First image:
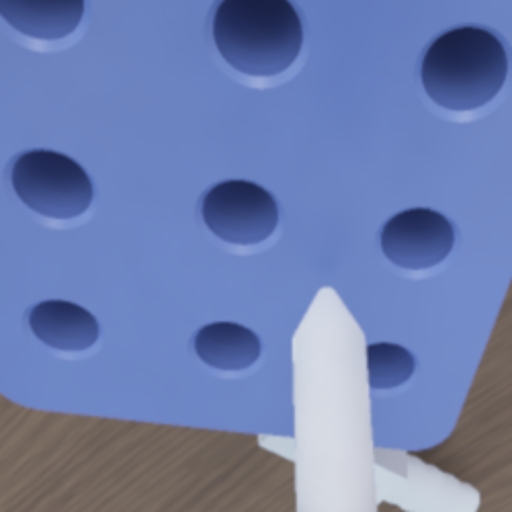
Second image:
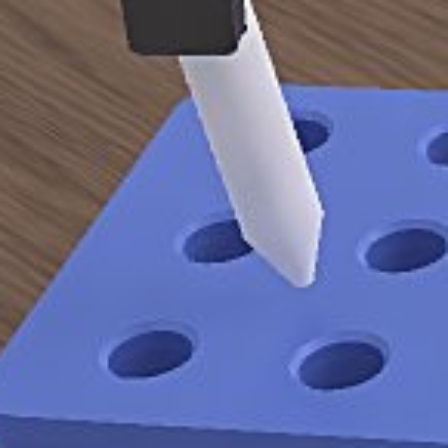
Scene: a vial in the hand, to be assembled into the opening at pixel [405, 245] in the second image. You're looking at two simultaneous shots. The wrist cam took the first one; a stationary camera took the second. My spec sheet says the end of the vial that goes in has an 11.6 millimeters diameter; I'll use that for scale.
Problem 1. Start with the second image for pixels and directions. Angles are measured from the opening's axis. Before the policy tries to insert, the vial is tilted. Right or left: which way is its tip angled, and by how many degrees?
Right, 7 degrees
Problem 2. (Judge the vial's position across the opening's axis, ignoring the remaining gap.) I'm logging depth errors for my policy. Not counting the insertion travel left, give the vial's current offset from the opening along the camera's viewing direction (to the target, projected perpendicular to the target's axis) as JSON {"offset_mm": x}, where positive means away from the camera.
{"offset_mm": -10}
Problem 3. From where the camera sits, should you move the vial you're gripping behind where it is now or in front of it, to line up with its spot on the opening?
Behind
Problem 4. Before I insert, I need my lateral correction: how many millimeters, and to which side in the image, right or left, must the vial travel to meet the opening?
15 mm, right
